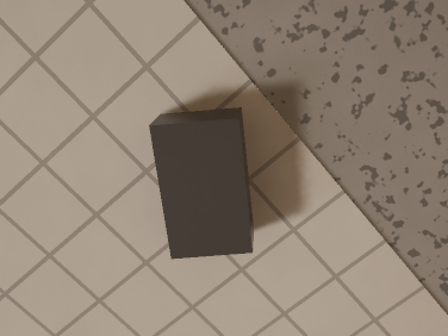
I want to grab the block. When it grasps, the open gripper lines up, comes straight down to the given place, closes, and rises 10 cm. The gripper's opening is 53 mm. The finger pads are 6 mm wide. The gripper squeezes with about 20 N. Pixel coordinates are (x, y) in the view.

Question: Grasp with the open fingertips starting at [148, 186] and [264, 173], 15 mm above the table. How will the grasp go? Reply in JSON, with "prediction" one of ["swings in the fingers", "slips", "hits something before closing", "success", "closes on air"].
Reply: {"prediction": "success"}
